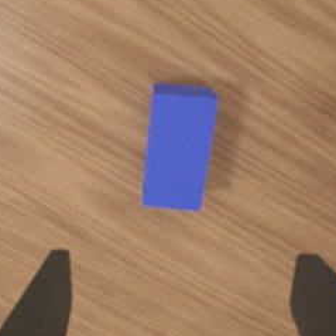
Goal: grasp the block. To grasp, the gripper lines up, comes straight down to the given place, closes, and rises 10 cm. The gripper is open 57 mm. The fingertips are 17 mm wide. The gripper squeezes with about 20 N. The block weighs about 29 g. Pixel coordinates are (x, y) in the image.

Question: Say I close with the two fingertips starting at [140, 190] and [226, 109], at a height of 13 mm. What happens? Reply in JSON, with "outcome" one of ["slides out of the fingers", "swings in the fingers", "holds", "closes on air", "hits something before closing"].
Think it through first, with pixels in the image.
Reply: Way in: a finger hits the block at [149, 206].
Answer: {"outcome": "hits something before closing"}
